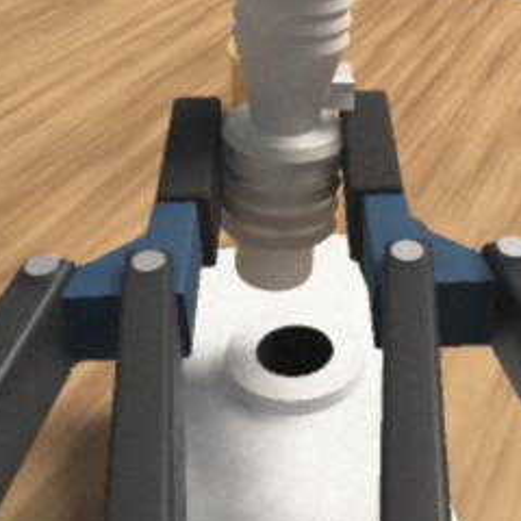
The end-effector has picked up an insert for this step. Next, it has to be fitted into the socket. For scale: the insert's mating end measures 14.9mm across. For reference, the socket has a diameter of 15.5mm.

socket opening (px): (294, 350)
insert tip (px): (273, 270)
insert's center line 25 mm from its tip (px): (281, 153)
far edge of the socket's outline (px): (293, 324)
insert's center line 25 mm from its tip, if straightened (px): (266, 156)
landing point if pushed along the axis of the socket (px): (277, 343)

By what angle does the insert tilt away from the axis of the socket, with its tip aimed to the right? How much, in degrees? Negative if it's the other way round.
-6

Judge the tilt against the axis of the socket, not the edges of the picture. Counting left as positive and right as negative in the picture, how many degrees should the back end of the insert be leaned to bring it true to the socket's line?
6°

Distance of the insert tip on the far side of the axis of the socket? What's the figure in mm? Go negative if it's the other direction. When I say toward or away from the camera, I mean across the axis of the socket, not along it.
2.3

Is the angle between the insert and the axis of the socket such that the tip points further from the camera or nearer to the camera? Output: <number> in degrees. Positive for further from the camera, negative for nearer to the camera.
-2

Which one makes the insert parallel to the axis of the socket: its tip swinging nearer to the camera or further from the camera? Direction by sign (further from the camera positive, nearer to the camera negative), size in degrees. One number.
2
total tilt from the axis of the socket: 7°
